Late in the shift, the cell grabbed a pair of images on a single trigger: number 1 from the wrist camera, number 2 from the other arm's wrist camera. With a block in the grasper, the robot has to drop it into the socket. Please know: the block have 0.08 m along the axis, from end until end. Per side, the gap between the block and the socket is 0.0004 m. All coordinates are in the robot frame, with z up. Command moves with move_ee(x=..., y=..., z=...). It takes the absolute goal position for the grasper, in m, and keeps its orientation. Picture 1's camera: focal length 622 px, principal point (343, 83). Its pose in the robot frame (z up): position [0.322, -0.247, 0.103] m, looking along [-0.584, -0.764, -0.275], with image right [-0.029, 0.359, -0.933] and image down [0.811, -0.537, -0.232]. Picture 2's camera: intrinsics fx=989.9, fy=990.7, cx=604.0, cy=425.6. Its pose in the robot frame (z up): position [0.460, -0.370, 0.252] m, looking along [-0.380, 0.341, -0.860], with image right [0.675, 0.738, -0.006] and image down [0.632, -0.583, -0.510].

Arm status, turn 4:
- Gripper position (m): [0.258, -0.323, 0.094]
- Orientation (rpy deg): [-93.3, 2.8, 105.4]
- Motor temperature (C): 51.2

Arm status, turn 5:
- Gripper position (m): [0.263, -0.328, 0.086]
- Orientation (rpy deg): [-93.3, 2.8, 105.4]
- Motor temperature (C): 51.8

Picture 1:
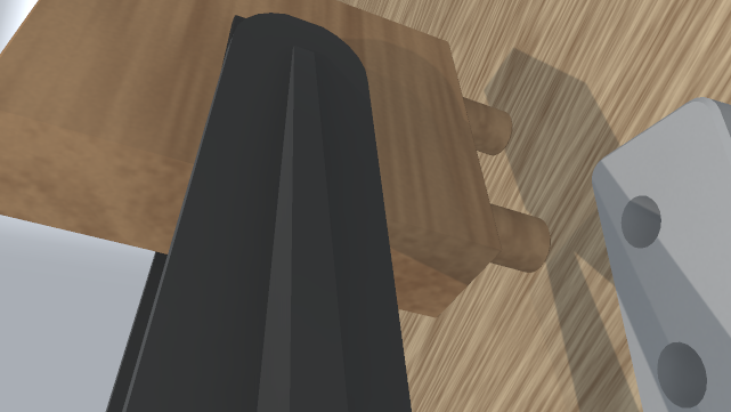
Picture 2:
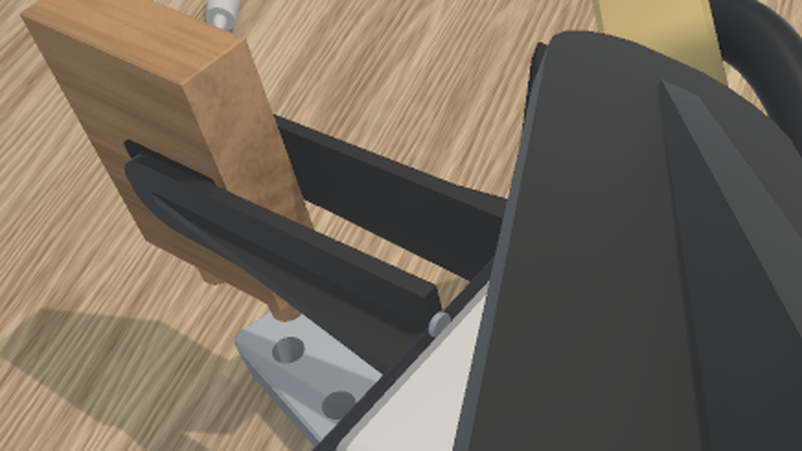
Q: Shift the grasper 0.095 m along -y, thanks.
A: move_ee(x=0.263, y=-0.423, z=0.086)
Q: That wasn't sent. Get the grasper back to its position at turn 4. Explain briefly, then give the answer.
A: Now at [0.263, -0.328, 0.086]
Move by [-0.005, 0.005, 0.008]
x: 0.263 - 0.005 = 0.258
y: -0.328 + 0.005 = -0.323
z: 0.086 + 0.008 = 0.094
Final answer: move_ee(x=0.258, y=-0.323, z=0.094)
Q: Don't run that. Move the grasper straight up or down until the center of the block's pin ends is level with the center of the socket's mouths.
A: move_ee(x=0.263, y=-0.328, z=0.061)
